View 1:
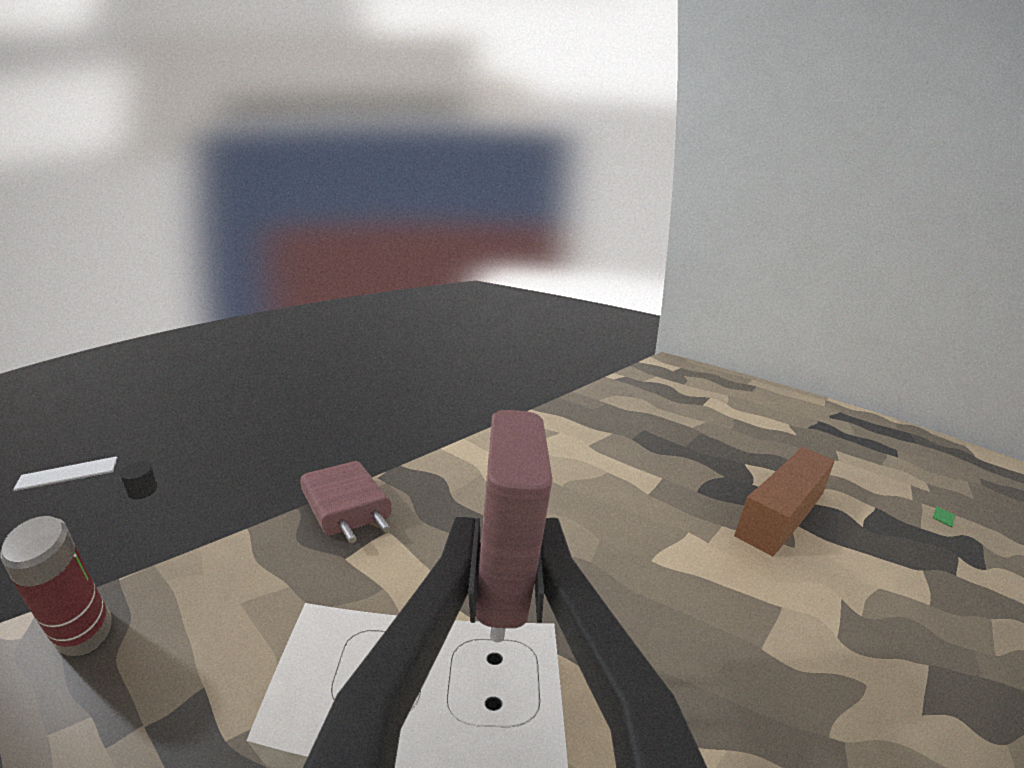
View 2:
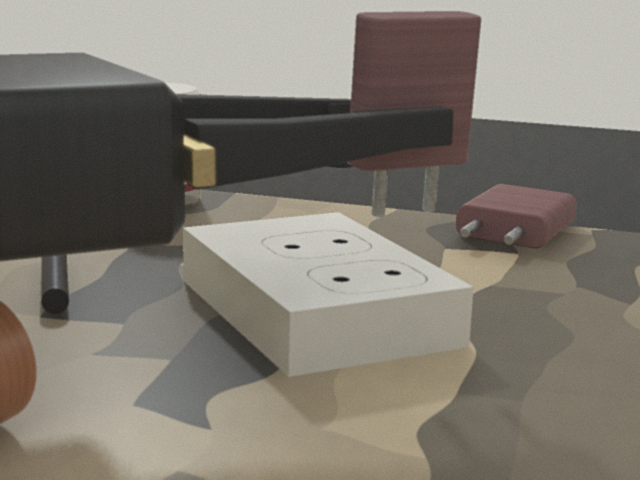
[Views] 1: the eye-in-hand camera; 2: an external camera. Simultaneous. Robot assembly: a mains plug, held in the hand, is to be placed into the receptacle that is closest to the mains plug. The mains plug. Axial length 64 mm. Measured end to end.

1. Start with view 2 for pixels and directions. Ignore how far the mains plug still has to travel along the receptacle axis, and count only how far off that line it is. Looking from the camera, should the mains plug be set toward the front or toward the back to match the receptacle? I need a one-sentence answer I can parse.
It should be set toward the front.

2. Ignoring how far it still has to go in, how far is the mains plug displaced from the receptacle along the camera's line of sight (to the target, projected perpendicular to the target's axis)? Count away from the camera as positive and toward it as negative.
+6 mm

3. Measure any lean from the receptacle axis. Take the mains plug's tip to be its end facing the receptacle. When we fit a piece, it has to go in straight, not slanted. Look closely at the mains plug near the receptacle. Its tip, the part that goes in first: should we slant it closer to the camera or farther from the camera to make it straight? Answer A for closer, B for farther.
A

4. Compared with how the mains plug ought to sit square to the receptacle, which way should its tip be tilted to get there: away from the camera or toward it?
Toward it

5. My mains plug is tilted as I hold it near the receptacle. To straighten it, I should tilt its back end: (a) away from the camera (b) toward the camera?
a

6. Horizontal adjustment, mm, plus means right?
-11 mm
